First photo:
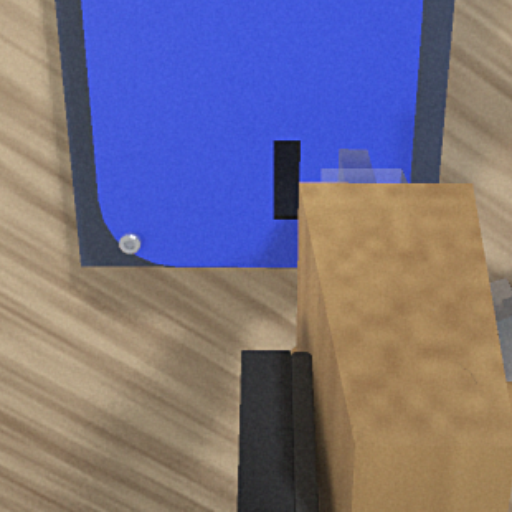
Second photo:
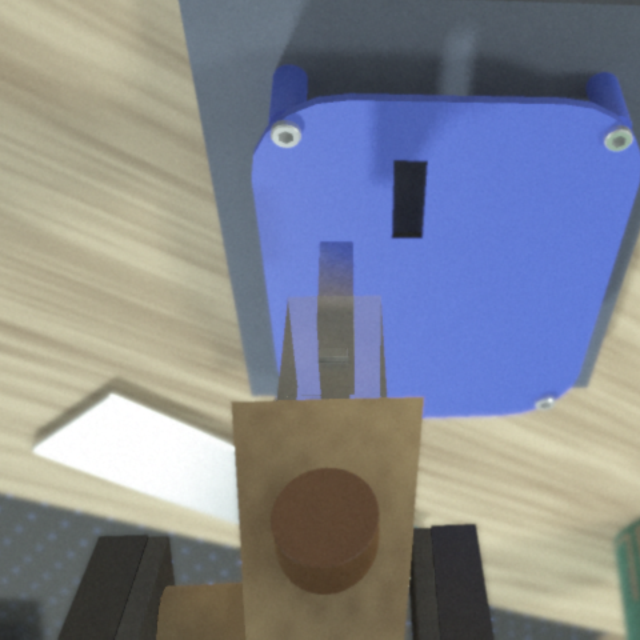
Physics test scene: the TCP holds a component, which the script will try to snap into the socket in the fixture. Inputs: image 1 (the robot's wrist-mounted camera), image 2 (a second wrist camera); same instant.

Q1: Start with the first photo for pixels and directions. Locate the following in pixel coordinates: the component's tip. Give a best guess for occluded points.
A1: [350, 190]
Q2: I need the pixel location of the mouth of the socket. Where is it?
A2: [286, 180]
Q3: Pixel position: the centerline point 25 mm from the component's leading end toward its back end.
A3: [369, 281]
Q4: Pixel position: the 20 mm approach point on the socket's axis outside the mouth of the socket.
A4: [287, 240]
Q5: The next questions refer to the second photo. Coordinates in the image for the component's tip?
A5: [338, 277]
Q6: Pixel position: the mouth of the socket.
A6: [408, 201]
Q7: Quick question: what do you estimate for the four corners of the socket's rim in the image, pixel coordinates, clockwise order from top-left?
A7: [393, 160], [428, 160], [422, 238], [391, 238]
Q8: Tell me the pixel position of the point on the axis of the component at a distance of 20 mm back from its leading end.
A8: [336, 393]
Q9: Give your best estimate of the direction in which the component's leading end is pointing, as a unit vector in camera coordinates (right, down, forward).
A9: [-0.09, -0.76, 0.65]
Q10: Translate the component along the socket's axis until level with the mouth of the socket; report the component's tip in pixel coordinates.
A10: [338, 221]
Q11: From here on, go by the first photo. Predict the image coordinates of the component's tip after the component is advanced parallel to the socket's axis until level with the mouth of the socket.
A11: [344, 160]
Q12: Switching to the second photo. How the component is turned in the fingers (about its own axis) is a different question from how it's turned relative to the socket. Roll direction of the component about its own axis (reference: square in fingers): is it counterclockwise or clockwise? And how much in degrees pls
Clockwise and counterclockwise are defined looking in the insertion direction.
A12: 0.0 deg
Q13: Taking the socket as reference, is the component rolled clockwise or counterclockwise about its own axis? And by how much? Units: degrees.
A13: 0.0 deg
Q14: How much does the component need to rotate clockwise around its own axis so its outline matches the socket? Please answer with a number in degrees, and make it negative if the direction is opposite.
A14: 0.0
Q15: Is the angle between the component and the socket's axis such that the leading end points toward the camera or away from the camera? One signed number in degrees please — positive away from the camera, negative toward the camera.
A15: 0.0
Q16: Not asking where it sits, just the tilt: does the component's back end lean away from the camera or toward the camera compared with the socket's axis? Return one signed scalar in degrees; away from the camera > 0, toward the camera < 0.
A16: 0.0
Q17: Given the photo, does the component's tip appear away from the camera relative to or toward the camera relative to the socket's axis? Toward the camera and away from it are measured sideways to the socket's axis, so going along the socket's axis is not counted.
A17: Away
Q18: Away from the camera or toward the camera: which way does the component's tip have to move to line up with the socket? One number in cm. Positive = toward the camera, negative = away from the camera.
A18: 0.41
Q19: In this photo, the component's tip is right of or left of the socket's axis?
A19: Left
